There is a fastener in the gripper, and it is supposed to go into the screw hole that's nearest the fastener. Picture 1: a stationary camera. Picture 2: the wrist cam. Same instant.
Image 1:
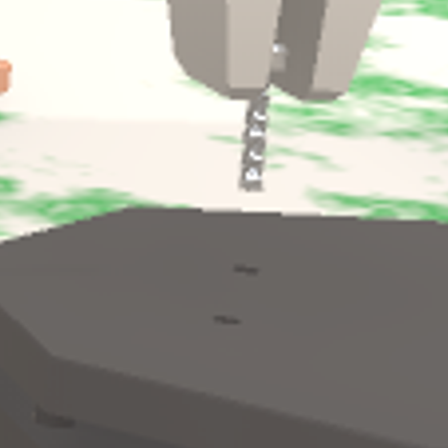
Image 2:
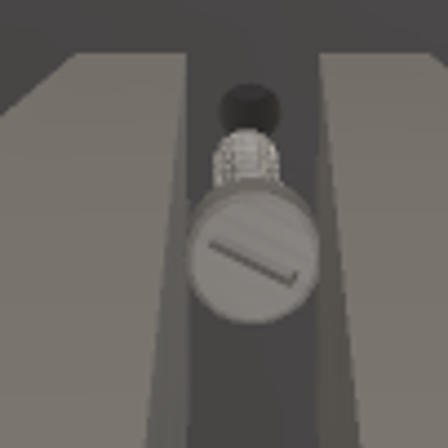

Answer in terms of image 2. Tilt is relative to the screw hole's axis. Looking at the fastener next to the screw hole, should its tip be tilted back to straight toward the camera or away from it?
Its tip should be tilted back toward the camera.
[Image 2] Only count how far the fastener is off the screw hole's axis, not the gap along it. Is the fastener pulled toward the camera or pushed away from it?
pulled
